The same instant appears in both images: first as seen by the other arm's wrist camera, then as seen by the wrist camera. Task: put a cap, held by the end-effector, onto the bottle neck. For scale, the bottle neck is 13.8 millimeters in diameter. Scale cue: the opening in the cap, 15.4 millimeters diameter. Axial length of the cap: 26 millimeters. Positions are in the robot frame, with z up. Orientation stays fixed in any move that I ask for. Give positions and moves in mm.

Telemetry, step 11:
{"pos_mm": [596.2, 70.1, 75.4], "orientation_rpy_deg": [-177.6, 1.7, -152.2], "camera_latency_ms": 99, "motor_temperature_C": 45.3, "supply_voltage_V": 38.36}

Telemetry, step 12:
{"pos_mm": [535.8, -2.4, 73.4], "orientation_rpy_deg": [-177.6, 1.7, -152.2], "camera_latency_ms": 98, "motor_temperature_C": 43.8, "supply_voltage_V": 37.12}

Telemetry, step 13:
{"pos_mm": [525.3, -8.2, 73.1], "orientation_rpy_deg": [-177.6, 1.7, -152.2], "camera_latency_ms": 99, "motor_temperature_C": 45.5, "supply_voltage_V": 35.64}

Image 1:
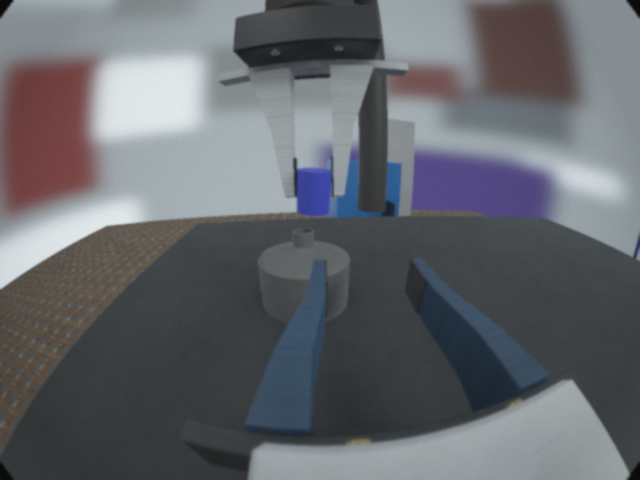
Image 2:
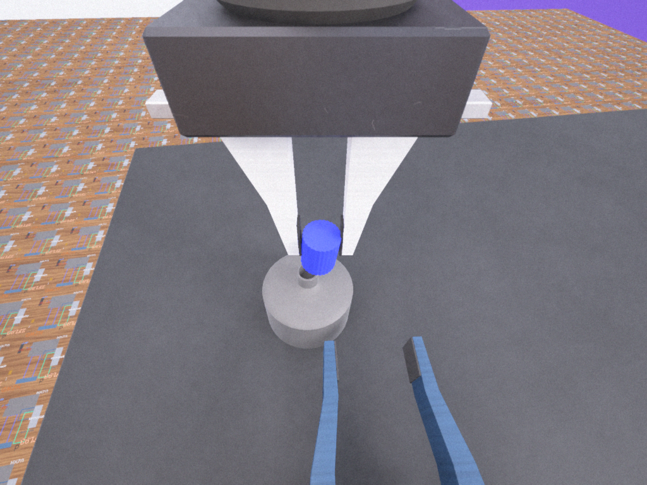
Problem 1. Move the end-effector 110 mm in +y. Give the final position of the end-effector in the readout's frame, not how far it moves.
[525.3, 101.8, 73.1]

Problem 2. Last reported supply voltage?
35.64 V

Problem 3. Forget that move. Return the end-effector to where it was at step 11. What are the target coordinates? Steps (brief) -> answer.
Now at [525.3, -8.2, 73.1]
Move by [70.9, 78.3, 2.3]
x: 525.3 + 70.9 = 596.2
y: -8.2 + 78.3 = 70.1
z: 73.1 + 2.3 = 75.4
=> [596.2, 70.1, 75.4]
